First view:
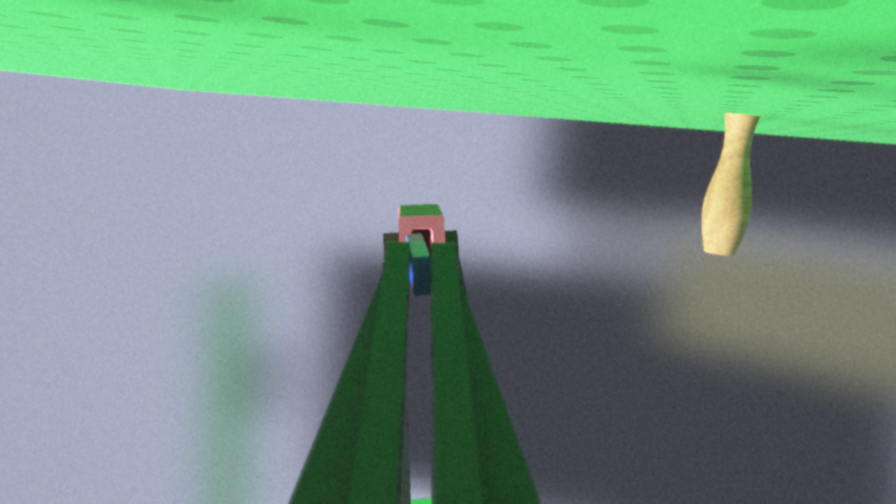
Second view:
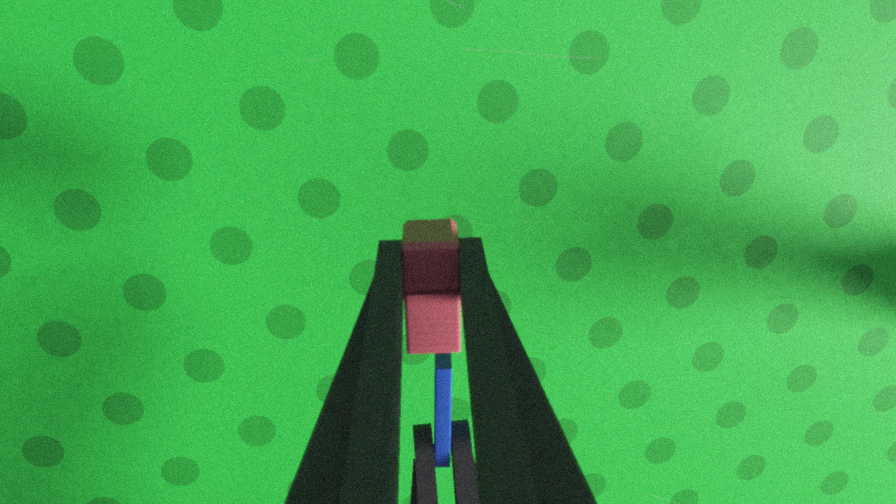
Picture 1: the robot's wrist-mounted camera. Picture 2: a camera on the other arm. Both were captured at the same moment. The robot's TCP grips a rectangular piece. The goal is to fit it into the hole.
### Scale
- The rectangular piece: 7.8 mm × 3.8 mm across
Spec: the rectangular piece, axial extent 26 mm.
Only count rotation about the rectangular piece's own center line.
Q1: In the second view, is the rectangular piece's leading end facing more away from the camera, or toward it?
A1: Toward

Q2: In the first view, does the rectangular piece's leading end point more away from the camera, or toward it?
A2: Away

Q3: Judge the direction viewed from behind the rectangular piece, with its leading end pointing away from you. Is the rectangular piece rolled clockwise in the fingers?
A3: No

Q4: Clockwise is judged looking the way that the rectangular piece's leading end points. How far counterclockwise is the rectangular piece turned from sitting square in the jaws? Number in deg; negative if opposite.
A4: +4
